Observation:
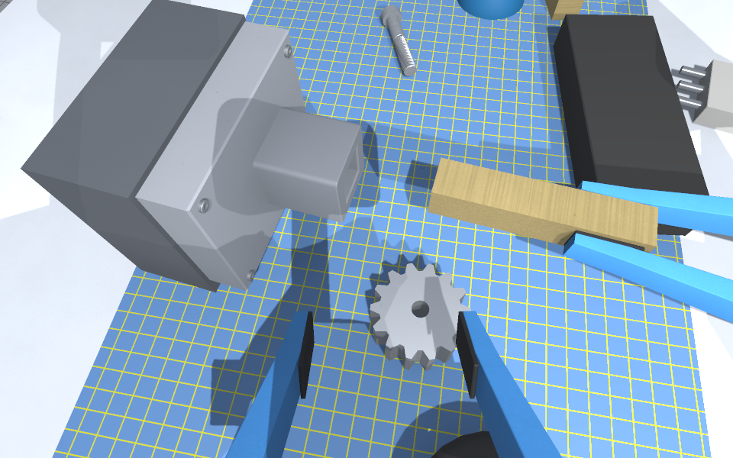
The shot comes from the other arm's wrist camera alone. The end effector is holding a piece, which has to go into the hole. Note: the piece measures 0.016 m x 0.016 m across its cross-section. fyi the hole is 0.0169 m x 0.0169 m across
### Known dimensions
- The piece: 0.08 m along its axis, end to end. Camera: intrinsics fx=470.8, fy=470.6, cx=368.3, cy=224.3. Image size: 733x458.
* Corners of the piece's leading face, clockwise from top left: [440, 157], [436, 179], [427, 212], [431, 192]
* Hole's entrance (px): [351, 175]
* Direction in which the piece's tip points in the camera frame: [-0.96, -0.25, 0.15]
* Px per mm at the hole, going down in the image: 2.4
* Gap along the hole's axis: 33.8 mm
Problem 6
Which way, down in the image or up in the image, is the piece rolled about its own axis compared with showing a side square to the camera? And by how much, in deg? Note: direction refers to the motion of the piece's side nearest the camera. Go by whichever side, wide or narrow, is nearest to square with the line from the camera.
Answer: Up, 31 deg
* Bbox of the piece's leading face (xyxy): [427, 157, 440, 212]
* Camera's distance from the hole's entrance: 19.5 cm
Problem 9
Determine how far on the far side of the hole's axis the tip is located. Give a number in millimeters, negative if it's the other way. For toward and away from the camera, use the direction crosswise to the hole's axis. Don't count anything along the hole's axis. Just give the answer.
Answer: -2.0
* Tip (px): [434, 185]
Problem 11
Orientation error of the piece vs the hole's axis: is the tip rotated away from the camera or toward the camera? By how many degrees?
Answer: Toward, 1 deg
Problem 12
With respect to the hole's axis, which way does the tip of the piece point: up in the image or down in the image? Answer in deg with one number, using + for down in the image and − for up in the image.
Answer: 0
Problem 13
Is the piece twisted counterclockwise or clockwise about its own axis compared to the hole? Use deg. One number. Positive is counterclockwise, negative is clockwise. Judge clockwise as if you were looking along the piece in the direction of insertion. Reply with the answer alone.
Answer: 2
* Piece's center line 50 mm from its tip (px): [563, 216]
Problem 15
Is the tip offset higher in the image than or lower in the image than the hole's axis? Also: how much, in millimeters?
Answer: Higher, 3.9 mm
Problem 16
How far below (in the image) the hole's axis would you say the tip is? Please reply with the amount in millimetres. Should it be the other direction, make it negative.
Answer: -3.9
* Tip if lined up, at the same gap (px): [432, 194]
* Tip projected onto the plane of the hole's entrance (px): [352, 165]
